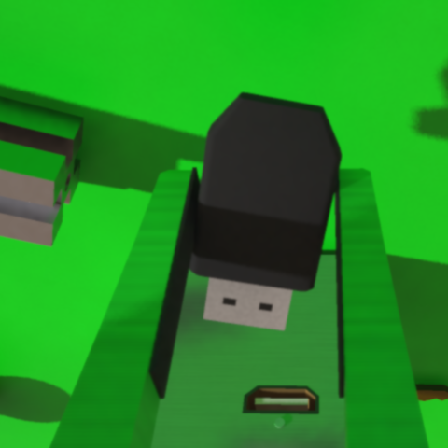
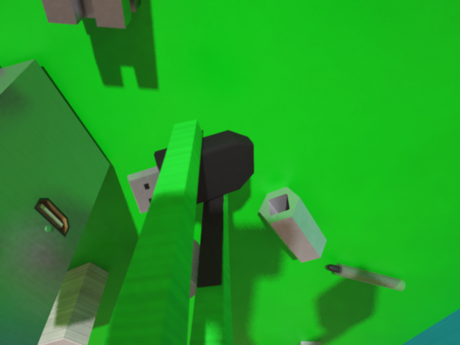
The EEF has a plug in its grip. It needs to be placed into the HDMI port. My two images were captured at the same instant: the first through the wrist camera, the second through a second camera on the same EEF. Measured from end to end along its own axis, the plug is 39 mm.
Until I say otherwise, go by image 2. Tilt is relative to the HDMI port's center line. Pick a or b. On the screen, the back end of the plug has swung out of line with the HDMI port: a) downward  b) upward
b
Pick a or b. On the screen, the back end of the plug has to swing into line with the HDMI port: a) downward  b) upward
a
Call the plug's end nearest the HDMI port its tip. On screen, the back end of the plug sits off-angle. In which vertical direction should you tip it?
Down
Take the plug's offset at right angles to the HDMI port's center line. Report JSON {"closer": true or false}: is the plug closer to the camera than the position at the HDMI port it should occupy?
{"closer": true}
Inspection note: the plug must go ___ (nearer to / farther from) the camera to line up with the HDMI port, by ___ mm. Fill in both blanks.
Farther from, 3.9 mm
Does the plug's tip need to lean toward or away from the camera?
It needs to lean away from the camera.
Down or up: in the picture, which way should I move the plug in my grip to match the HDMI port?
down
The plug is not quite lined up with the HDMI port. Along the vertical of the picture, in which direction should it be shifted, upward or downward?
Downward
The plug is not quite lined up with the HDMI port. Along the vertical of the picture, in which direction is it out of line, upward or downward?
Upward
